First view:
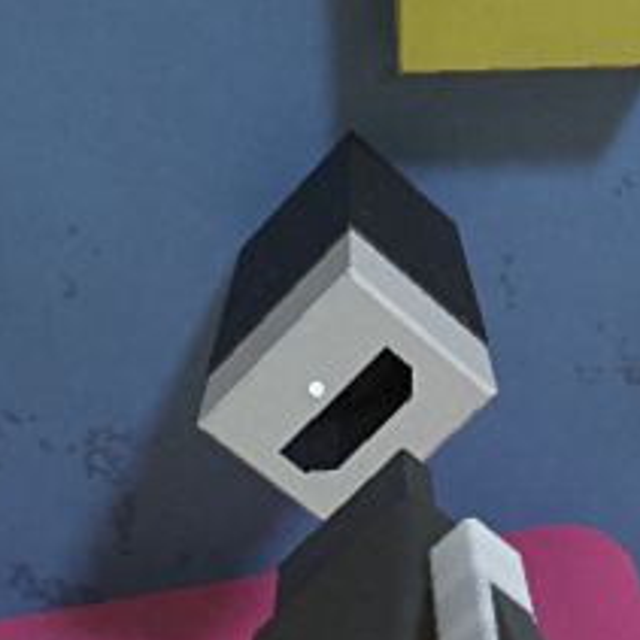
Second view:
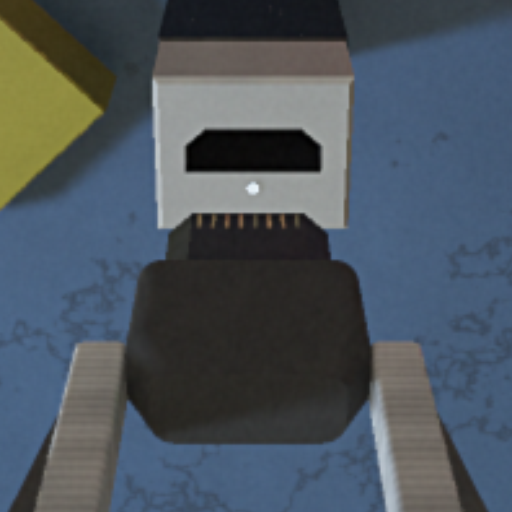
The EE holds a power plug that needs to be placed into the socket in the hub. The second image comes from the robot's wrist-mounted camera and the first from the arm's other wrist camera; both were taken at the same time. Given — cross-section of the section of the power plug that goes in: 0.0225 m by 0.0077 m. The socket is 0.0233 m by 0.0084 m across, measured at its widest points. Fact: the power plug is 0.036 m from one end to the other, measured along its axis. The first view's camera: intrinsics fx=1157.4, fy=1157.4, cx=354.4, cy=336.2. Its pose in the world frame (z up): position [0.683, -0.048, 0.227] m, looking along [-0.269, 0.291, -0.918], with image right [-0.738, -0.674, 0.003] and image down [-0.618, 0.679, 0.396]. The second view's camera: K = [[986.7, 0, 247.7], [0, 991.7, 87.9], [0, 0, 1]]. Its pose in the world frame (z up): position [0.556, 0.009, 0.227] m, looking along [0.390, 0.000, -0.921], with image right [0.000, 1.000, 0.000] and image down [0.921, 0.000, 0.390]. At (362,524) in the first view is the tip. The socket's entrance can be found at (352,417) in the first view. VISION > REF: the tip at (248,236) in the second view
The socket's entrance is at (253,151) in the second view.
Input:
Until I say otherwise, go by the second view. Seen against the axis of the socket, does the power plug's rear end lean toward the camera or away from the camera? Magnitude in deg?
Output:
0°
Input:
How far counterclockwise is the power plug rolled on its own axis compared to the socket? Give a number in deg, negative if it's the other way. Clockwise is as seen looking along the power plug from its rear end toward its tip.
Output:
0
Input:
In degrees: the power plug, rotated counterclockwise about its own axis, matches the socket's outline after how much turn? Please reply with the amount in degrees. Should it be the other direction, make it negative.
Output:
0
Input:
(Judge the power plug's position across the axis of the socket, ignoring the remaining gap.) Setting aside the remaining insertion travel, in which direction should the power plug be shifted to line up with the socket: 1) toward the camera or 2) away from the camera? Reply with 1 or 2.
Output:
2
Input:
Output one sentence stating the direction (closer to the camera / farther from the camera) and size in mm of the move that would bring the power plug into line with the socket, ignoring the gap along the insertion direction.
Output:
Move it 1 mm farther from the camera.
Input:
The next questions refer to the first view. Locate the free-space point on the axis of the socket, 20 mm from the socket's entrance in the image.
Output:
(352,488)
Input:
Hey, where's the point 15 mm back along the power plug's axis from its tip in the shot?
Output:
(363,597)
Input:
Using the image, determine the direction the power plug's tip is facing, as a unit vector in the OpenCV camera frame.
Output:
[0.00, -0.40, 0.92]
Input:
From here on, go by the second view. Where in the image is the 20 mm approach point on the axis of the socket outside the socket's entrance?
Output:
(254,210)
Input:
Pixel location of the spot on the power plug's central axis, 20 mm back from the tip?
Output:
(248,321)
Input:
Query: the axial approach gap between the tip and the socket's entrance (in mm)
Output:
29 mm
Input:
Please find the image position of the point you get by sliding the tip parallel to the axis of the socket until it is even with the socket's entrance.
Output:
(248,146)
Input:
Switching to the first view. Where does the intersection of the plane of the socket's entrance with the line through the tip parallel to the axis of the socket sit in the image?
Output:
(360,416)
